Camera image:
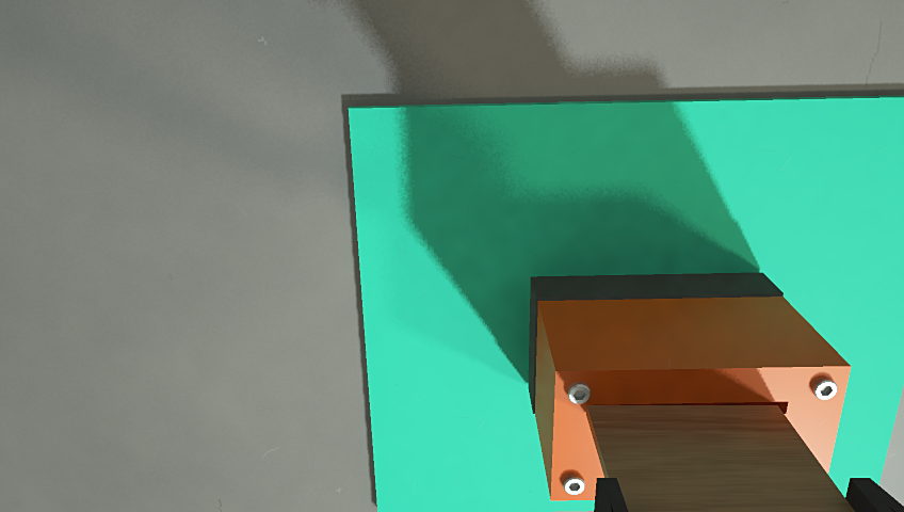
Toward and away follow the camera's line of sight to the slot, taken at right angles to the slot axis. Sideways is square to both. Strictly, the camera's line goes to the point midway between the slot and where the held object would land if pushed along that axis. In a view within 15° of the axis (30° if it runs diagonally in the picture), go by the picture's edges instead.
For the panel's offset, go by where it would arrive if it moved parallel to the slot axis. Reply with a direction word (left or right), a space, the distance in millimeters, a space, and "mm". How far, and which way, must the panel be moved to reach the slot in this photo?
right 1.8 mm
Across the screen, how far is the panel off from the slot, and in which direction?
1.8 mm to the left
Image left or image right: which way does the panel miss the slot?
Image left
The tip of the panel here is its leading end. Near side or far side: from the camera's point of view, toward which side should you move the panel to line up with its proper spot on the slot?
Far side
